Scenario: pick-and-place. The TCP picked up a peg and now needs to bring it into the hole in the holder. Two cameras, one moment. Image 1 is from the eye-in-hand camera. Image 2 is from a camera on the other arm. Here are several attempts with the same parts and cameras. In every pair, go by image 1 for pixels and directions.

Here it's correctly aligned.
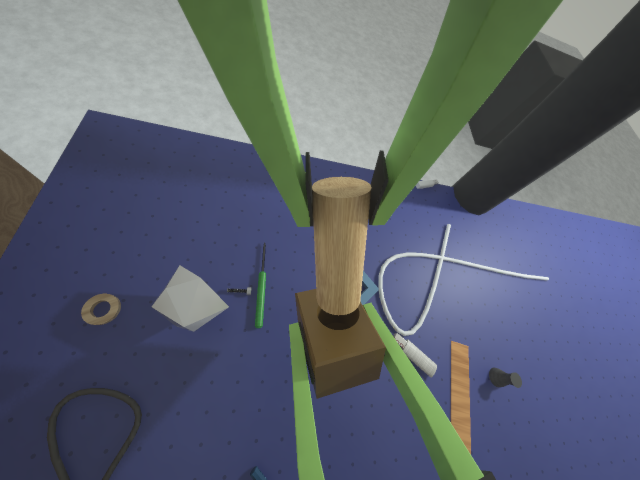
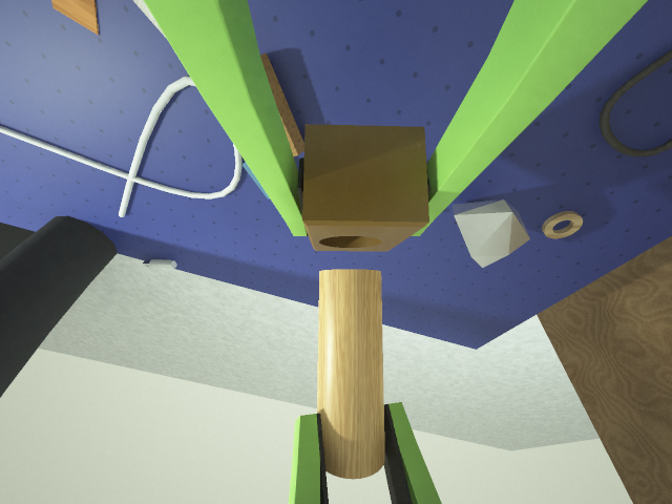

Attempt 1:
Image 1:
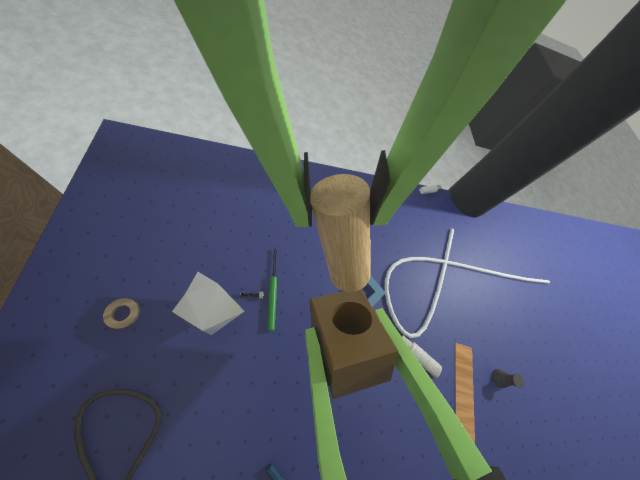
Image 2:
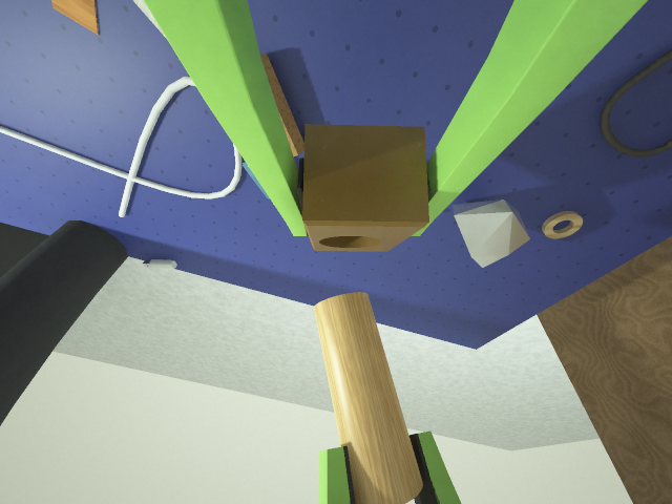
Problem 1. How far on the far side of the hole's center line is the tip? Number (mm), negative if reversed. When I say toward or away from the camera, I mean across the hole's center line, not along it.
17

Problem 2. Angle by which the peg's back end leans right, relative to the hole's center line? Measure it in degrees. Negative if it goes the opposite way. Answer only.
-5

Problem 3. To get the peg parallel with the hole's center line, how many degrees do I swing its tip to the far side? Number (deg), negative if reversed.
-20

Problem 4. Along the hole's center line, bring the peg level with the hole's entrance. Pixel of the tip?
(348, 301)

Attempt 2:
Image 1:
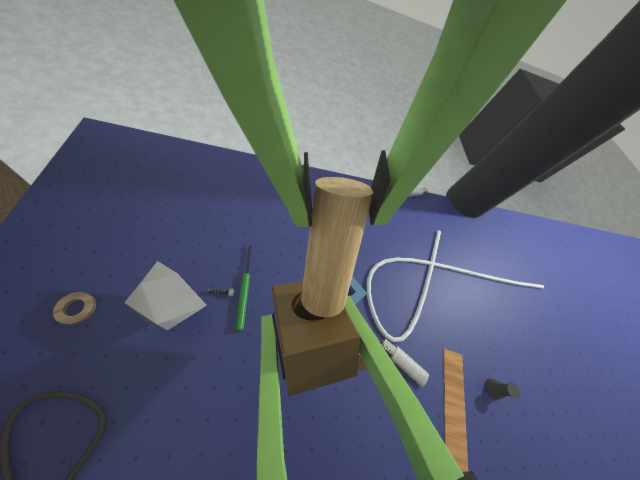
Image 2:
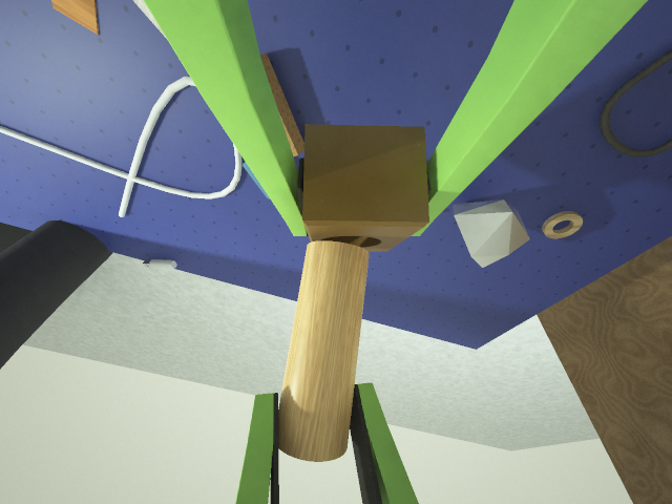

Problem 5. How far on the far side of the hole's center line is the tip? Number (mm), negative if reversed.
-2

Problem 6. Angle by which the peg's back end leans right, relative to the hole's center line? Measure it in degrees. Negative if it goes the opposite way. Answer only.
9

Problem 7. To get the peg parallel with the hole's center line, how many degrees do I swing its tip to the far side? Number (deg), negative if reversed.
-3

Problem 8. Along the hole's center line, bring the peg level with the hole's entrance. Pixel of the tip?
(323, 304)

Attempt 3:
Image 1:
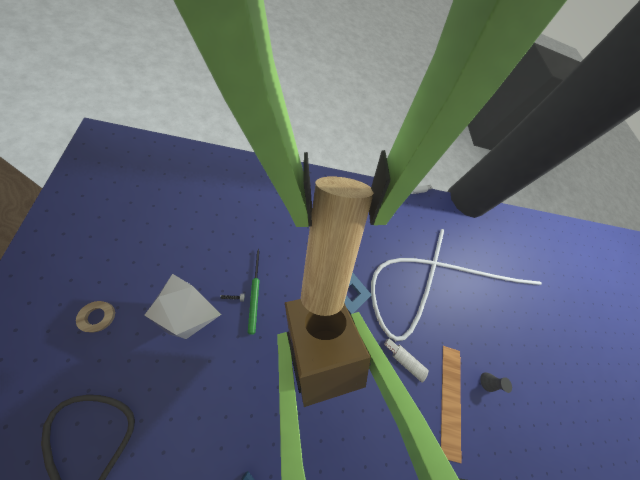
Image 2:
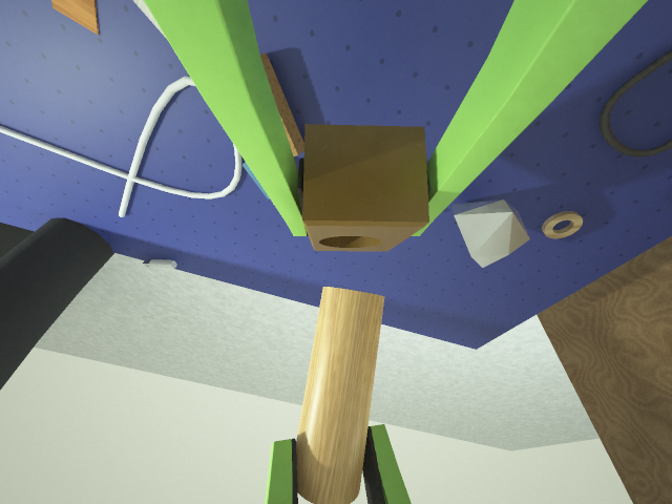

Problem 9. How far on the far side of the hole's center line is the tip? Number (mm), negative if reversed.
0

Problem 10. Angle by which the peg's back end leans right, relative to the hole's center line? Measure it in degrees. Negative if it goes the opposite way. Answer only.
9

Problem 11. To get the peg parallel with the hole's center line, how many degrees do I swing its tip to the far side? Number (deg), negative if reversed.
1

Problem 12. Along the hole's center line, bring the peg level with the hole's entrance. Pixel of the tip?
(323, 321)

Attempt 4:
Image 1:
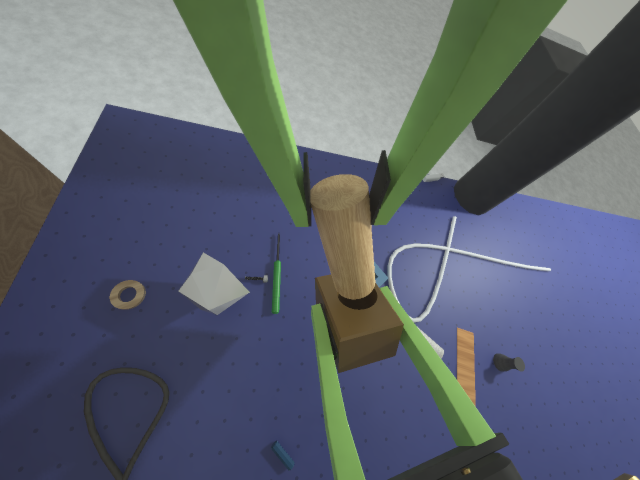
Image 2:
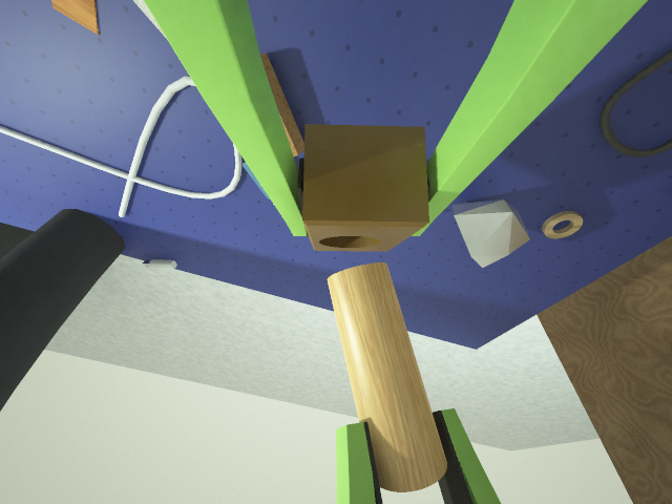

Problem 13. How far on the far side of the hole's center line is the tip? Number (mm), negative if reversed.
-2

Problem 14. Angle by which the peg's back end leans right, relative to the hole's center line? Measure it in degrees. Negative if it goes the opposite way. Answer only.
-8

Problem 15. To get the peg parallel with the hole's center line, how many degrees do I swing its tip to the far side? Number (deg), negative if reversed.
-14

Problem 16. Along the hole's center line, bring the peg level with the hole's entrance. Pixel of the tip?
(353, 295)
